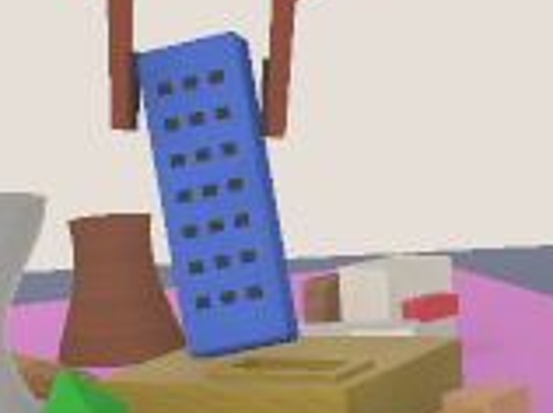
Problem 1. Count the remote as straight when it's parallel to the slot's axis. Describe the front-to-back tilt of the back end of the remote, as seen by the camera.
Leaning away from the camera

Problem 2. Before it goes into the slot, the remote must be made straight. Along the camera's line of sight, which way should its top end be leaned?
Toward the camera

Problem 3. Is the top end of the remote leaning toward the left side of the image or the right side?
Left side

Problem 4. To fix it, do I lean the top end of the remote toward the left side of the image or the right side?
Right side

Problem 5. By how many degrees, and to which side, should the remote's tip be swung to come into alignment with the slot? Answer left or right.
5 degrees, left

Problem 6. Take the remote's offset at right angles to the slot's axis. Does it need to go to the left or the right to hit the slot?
right

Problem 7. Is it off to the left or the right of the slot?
left
